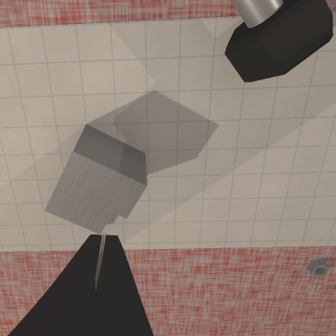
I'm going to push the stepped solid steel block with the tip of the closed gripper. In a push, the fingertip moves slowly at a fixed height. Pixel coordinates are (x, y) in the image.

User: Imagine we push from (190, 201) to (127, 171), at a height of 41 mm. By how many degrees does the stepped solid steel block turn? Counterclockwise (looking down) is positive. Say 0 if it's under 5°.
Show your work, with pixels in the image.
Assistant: In the image, it goes mostly left.
The center of mass is at (99, 177). Projected to the push's height, it's at (96, 187).
The push's line passes above the center of mass.
Pushing left, above the center of mass, turns it counterclockwise.
Answer: 21
